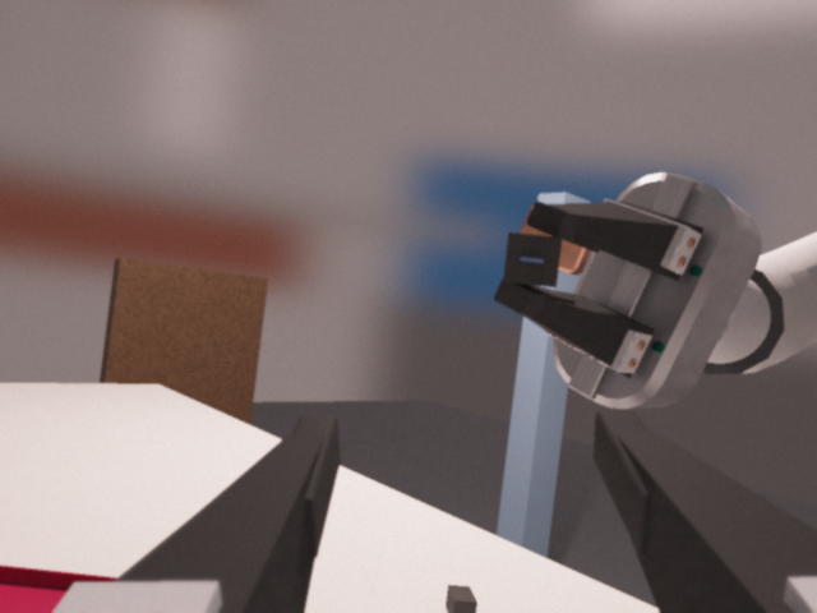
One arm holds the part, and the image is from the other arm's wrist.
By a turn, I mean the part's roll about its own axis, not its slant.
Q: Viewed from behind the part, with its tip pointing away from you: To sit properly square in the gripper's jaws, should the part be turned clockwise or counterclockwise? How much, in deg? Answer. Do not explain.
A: 17° counterclockwise

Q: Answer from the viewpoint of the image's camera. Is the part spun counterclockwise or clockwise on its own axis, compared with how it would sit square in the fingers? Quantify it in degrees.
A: 17° counterclockwise

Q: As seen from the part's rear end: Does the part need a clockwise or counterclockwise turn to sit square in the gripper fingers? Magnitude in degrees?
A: 17° counterclockwise

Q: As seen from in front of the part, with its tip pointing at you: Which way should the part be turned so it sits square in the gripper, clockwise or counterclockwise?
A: clockwise
